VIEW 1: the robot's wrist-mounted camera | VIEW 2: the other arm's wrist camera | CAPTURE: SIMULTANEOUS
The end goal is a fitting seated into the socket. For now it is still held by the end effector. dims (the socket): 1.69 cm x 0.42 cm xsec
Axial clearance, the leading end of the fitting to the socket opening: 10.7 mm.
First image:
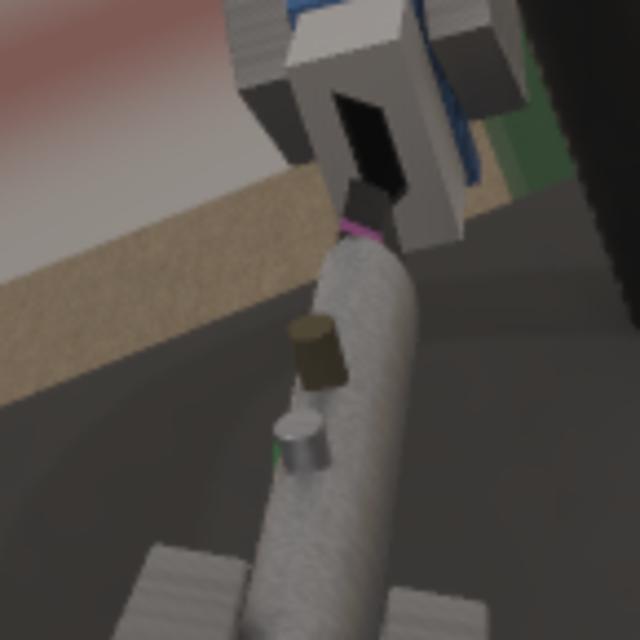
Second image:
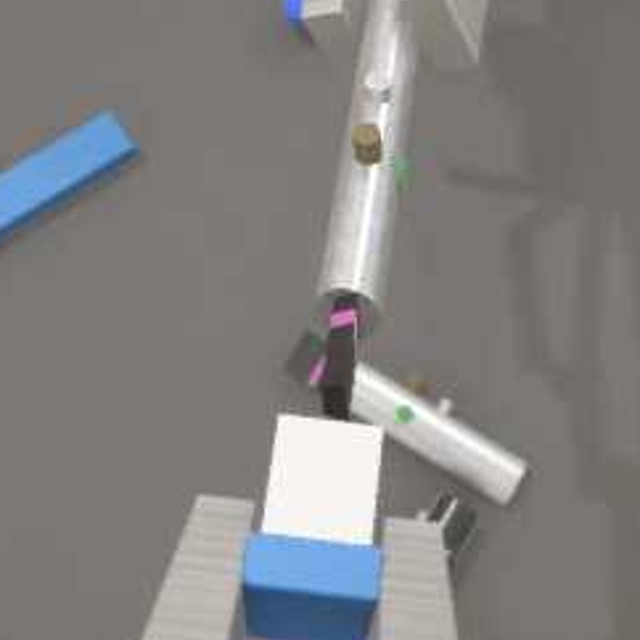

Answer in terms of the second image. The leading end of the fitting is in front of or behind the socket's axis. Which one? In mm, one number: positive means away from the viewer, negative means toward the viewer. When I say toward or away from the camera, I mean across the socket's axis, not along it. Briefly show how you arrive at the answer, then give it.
The second image: leading end at [333, 402], socket at [327, 455]
The first image: leading end at [381, 231], socket at [375, 154]
Let g be the gap along the axis, d the offset away from the second image's camera, and s the offset to the right in the second image
s ≈ -0.1 mm
In the second image it looks 8.3 mm out along the axis: 0.94 g - 0.34 d = 8.3
In the first image it looks 9.0 mm out along the axis: 0.45 g + 0.8 d + 0.39 s = 9.0
Solving: g = 10.7 mm, d = 5.3 mm
Answer: 5.3
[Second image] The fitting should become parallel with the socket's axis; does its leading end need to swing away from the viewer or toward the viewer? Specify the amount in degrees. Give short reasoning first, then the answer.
Leading end at [333, 402]
50 mm back along its center line: [373, 151]
If it were straight, that would be at [366, 146]
The difference has a component of 3.3 px away from the viewer
At about 3.08 px/mm, that's 3.3 / 3.08 = 1.1 mm
Its back end leans asin(1.1 / 50) = 1° that way, so its leading end points toward the viewer
Answer: 1° away
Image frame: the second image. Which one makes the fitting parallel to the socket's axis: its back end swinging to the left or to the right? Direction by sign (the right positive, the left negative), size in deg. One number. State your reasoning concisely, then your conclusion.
Leading end at [333, 402]
50 mm back along its center line: [373, 151]
If it were straight, that would be at [366, 146]
The difference has a component of 8.0 px to the right
At about 5.45 px/mm, that's 8.0 / 5.45 = 1.5 mm
Its back end leans asin(1.5 / 50) = 2° that way, so its leading end points to the left
Answer: -2
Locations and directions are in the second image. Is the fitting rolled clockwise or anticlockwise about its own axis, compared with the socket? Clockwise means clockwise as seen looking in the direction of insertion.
clockwise
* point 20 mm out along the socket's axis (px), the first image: [362, 231]
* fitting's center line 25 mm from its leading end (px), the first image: [360, 347]
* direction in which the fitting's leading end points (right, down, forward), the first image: [0.08, -0.42, 0.90]
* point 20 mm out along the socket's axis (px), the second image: [342, 335]
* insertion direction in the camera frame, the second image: [-0.10, 0.83, -0.55]
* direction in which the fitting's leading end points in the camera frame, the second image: [-0.13, 0.81, -0.57]
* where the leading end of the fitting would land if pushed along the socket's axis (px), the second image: [325, 467]
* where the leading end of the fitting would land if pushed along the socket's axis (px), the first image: [387, 190]
